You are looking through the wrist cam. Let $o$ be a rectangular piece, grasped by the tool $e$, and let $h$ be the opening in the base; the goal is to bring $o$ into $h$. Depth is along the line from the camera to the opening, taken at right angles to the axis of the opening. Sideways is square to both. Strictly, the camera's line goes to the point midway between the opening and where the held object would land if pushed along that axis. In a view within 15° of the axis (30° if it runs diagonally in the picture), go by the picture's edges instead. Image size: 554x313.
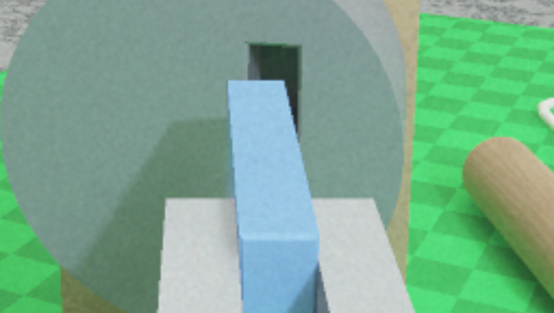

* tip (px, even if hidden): [254, 130]
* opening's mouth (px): [272, 93]
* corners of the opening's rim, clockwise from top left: [247, 45], [298, 48], [296, 141], [246, 137]
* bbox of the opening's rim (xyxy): [246, 45, 298, 141]
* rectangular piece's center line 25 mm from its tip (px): [261, 180]
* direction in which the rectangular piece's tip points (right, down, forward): [0.00, -0.24, 0.97]
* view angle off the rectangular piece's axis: 21°
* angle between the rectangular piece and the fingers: 0°
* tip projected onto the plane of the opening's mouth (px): [271, 89]
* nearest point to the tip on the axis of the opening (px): [255, 134]
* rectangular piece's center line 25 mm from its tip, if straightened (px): [234, 179]

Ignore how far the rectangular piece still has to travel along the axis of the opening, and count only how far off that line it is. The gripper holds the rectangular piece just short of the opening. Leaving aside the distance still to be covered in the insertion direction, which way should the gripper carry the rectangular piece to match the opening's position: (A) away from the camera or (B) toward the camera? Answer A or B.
A

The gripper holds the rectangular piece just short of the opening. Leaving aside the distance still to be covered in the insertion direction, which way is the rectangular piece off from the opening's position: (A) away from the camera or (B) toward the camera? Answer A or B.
B

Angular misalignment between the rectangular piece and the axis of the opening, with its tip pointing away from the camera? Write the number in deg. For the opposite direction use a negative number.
4

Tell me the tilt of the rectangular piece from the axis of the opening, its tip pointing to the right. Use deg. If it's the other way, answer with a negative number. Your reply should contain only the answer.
-11

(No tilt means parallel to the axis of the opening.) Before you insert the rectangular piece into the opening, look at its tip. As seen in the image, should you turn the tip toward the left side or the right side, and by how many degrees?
The right side, 11 degrees

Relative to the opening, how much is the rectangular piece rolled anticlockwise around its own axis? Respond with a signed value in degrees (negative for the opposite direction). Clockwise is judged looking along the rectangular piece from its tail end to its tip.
0
